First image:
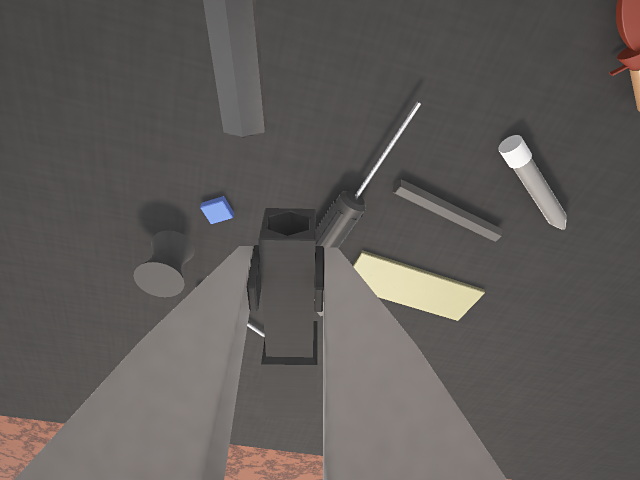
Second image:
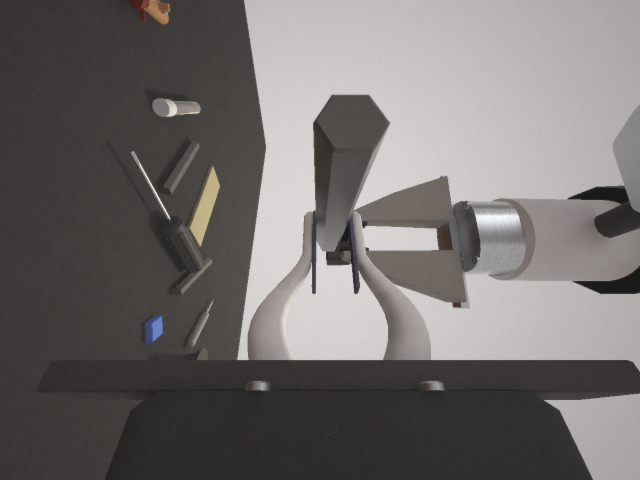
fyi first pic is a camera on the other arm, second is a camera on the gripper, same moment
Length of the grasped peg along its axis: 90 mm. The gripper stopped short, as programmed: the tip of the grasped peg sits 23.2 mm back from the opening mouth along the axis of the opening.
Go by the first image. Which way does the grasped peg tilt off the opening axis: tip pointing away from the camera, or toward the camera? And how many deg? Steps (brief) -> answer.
Tip at (246, 129)
20 mm back along its center line: (235, 45)
If it were straight, that would be at (239, 44)
The difference has a component of 0.7 px toward the camera
At about 0.77 px/mm, that's 0.7 / 0.77 = 0.9 mm
Its back end leans asin(0.9 / 20) = 3° that way, so its tip points away from the camera
Answer: away, 3 degrees
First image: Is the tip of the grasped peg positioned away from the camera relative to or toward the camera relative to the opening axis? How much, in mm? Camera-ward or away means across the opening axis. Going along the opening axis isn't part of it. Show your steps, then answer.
The first image: tip at (246, 129), opening at (288, 222)
The second image: tip at (328, 241), opening at (340, 232)
Let g be the gap along the axis, d the offset away from the first image's camera, and s the offset to the right in the first image
s ≈ -10.0 mm
In the first image it looks 24.0 mm out along the axis: 0.86 g + 0.52 d + 0.03 s = 24.0
In the second image it looks -5.6 mm across the axis (right is positive): -0.97 d - 0.26 s = -5.6
Solving: g = 23.1 mm, d = 8.5 mm
Answer: away, 8.5 mm
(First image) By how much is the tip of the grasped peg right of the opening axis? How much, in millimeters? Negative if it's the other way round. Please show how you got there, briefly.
Tip at (246, 129), opening at (288, 222)
Gap along the axis ≈ 23.2 mm
Pushed straight in, it lands at (251, 208)
Its miss has a component of 36.3 px left
Scale that way ≈ 3.61 px/mm
Offset = 36.3 / 3.61 = 10.1 mm
Answer: -10.1
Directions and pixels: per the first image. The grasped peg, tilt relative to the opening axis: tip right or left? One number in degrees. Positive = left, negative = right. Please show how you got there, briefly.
Tip at (246, 129)
20 mm back along its center line: (235, 45)
If it were straight, that would be at (239, 44)
The difference has a component of 4.0 px left
At about 4.44 px/mm, that's 4.0 / 4.44 = 0.9 mm
Its back end leans asin(0.9 / 20) = 3° that way, so its tip points right
Answer: -3
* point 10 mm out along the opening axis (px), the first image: (288, 189)
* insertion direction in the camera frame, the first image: [-0.02, 0.83, 0.55]
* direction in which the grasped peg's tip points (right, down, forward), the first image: [0.01, 0.80, 0.59]
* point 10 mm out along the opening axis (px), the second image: (341, 227)
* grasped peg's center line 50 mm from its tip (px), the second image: (334, 208)
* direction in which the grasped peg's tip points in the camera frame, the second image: [0.00, 0.24, 0.97]
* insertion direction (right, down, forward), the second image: [0.05, 0.27, 0.96]
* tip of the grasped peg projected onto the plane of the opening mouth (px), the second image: (328, 250)
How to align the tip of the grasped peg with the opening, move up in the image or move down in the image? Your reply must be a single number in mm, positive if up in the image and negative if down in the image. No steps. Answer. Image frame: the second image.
11.0
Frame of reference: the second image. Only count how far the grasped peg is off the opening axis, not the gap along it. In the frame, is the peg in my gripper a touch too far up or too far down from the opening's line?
down
